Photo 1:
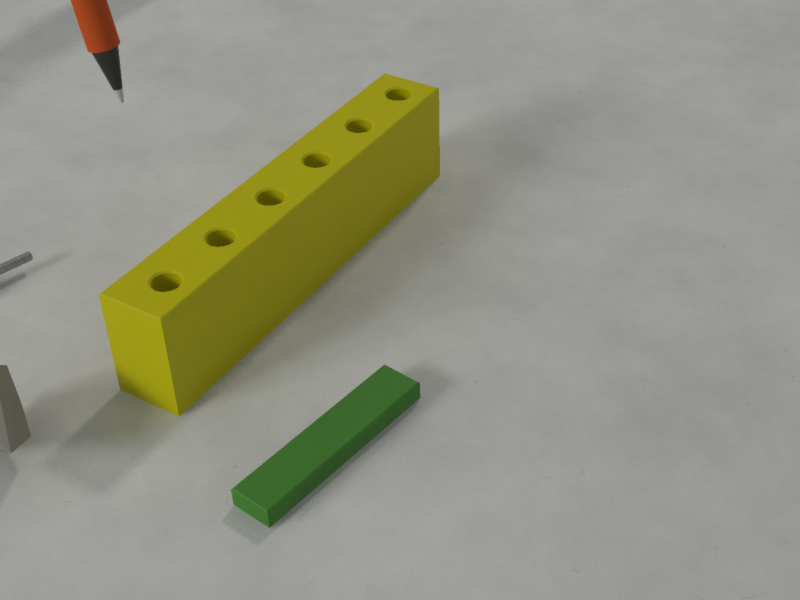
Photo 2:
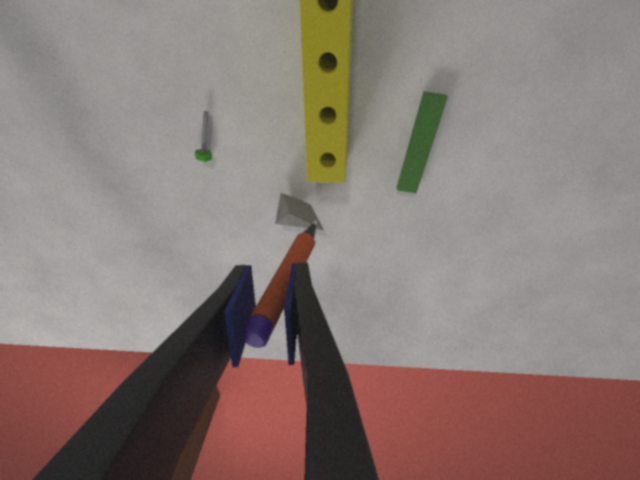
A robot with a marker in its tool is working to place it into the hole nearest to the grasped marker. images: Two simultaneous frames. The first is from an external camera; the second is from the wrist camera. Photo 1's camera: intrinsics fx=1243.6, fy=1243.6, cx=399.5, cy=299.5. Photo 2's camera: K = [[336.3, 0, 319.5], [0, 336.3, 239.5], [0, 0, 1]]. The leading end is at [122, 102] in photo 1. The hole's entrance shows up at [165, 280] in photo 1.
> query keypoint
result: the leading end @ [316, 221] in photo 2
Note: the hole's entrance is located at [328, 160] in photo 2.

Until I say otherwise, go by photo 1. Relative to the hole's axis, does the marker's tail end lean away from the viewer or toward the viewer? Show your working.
Leading end at [122, 102]
30 mm back along its center line: [94, 18]
If it were straight, that would be at [106, 20]
The difference has a component of 5.0 px away from the viewer
At about 1.31 px/mm, that's 5.0 / 1.31 = 3.8 mm
Its tail end leans asin(3.8 / 30) = 7° that way, so its leading end points toward the viewer
=> Away

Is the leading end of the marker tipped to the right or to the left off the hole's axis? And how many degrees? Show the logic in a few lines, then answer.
Leading end at [122, 102]
30 mm back along its center line: [94, 18]
If it were straight, that would be at [106, 20]
The difference has a component of 11.6 px to the left
At about 3.14 px/mm, that's 11.6 / 3.14 = 3.7 mm
Its tail end leans asin(3.7 / 30) = 7° that way, so its leading end points to the right
=> Right, 7°

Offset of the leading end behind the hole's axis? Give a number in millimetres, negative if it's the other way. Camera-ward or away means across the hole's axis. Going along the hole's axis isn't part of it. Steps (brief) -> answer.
Photo 1: leading end at [122, 102], hole at [165, 280]
Photo 2: leading end at [316, 221], hole at [328, 160]
Let g be the gap along the axis, d the offset away from photo 1's camera, and s the offset to the right in photo 1
s ≈ -3.6 mm
In photo 1 it looks 62.1 mm out along the axis: 0.81 g + 0.59 d = 62.1
In photo 2 it looks 0.2 mm across the axis (right is positive): -0.84 d + 0.54 s = 0.2
Solving: g = 78.5 mm, d = -2.6 mm
=> -2.6
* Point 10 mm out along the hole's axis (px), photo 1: [162, 259]
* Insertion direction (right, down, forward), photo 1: [0.03, 0.78, 0.62]
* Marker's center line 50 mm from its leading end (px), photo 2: [286, 277]
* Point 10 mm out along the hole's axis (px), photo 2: [326, 165]
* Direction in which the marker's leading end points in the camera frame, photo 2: [0.27, -0.57, 0.77]
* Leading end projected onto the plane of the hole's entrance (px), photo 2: [327, 165]
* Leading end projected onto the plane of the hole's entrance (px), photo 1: [157, 286]

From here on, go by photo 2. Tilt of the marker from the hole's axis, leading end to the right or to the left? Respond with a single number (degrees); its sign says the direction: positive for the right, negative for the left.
+10

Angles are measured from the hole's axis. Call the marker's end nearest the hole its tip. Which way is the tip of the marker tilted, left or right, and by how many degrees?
Right, 10 degrees
